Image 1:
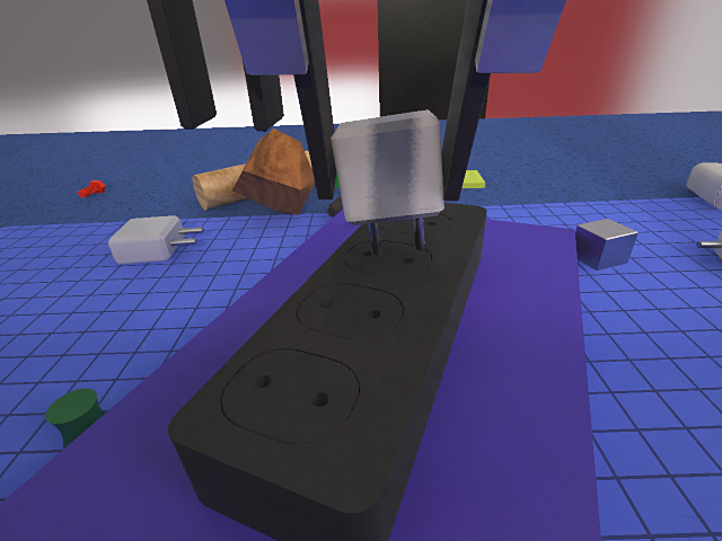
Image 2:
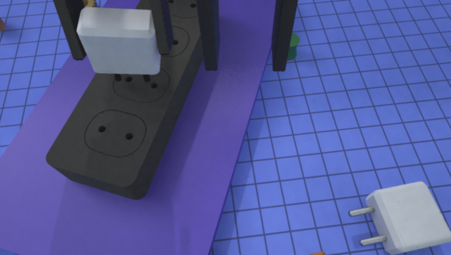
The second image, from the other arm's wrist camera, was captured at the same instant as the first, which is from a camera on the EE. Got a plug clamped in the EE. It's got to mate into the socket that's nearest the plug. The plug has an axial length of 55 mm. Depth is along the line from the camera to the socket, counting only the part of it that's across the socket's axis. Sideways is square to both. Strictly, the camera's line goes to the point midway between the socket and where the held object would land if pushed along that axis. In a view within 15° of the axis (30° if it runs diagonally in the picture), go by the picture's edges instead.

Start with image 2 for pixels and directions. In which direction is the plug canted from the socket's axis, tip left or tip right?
Left

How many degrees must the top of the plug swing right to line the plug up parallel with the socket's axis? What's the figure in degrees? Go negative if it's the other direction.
-5

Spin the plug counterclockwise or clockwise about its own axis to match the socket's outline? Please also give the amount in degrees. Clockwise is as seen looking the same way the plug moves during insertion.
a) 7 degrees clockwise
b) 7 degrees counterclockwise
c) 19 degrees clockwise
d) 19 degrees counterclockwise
c

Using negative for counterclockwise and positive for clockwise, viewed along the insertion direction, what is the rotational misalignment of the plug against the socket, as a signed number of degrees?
-19°

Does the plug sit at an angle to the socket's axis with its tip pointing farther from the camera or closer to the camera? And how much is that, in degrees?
Farther, 4 degrees

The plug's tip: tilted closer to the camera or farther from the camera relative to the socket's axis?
Farther
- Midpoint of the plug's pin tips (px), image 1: (398, 251)
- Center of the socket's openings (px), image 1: (387, 257)
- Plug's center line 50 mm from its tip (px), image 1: (385, 134)
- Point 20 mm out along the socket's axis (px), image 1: (387, 215)
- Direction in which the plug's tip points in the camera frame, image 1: [0.15, 0.86, 0.49]
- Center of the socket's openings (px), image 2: (141, 82)
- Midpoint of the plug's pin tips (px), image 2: (133, 79)
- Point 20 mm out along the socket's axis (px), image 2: (133, 63)
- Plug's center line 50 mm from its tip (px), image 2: (118, 26)
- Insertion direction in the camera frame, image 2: [0.01, 0.47, 0.88]
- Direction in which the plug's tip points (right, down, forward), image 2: [-0.10, 0.45, 0.89]
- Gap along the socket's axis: 3 mm
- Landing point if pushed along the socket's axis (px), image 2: (134, 82)
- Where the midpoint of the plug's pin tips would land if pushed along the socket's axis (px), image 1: (398, 257)
